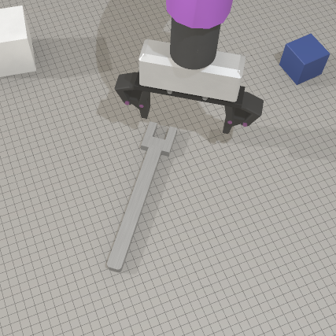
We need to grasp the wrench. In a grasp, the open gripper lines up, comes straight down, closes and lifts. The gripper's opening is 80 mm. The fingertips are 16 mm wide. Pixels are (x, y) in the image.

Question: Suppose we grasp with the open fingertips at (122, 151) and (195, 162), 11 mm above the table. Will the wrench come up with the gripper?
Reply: No
